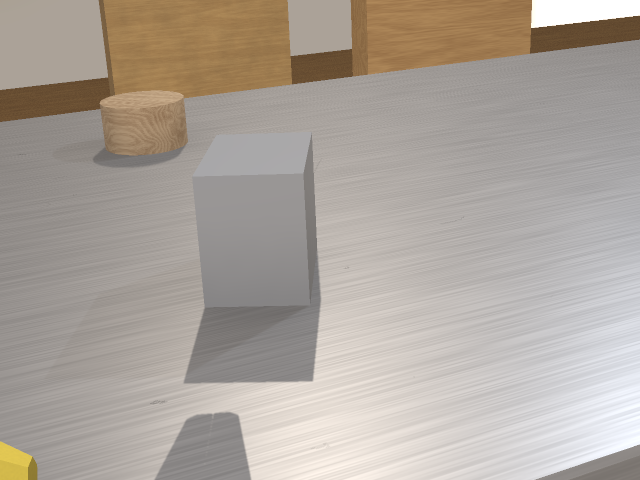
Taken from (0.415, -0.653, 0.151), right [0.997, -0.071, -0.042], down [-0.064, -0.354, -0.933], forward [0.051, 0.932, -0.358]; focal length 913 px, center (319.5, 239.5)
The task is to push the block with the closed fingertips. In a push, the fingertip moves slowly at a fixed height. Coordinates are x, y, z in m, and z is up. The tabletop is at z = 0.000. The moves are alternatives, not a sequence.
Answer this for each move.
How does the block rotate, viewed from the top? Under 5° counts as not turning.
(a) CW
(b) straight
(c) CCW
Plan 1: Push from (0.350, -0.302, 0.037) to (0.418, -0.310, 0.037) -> c
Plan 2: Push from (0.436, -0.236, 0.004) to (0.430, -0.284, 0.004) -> a
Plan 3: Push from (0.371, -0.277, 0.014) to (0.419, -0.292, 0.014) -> a
